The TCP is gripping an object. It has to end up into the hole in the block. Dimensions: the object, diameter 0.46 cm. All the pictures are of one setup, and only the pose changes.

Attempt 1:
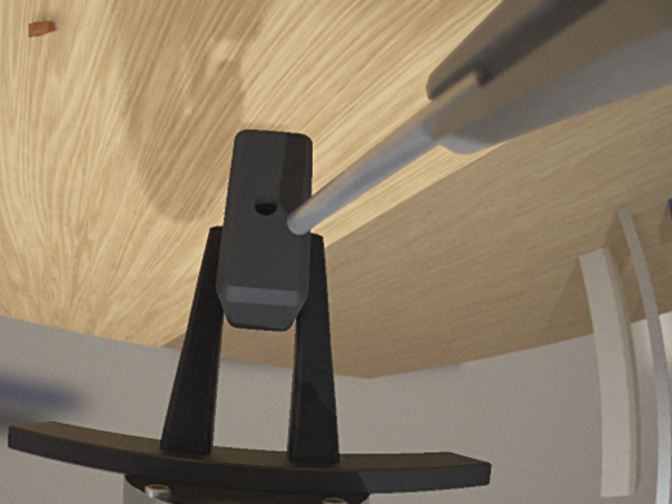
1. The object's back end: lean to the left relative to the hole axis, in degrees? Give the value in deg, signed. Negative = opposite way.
-20

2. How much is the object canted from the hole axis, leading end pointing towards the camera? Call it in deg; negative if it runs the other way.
-1

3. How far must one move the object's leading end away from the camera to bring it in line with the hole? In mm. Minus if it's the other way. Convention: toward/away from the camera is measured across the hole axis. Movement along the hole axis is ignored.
+5.6
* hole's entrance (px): (265, 205)

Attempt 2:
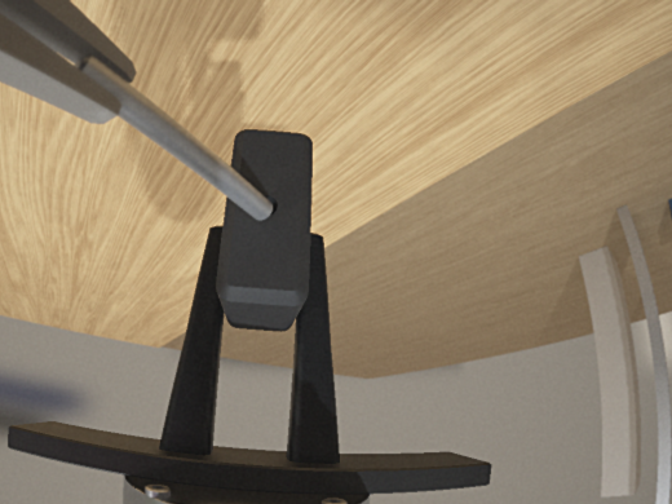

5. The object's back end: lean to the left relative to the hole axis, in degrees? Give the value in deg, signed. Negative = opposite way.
+33

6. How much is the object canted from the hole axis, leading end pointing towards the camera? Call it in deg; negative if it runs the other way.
+2

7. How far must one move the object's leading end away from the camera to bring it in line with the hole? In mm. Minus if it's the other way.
+2.0
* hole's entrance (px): (265, 205)

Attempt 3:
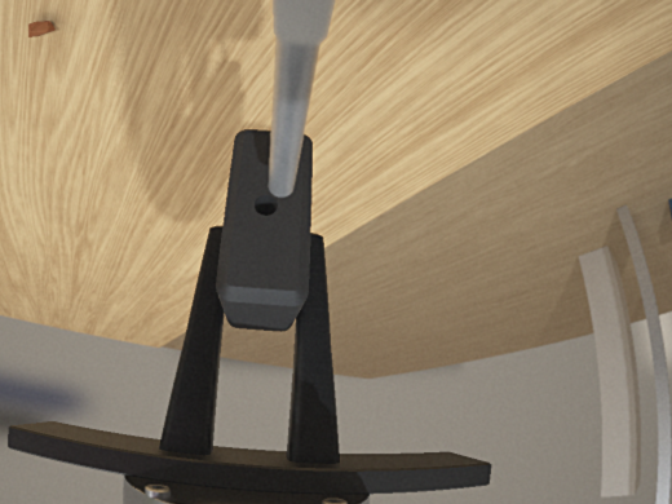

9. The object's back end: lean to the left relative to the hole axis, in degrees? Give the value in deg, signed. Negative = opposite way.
0

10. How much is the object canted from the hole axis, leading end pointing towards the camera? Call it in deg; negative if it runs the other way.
-4

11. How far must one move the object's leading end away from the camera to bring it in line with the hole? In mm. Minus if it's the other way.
+1.3
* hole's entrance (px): (265, 205)

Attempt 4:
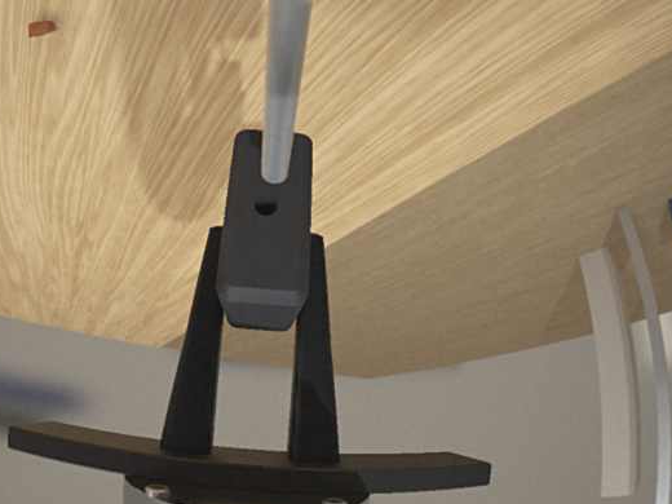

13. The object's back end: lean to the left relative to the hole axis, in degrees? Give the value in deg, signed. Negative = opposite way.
0

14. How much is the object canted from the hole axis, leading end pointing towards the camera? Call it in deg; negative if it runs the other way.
0
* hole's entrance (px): (265, 205)

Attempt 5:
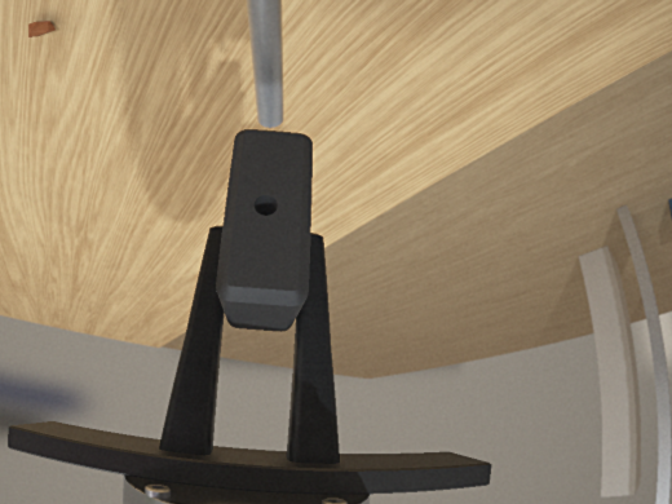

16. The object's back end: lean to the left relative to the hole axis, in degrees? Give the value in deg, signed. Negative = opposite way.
+4

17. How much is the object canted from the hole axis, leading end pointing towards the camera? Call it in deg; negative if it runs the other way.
+4

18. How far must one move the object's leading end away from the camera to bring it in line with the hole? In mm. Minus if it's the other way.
-8.1
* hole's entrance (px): (265, 205)
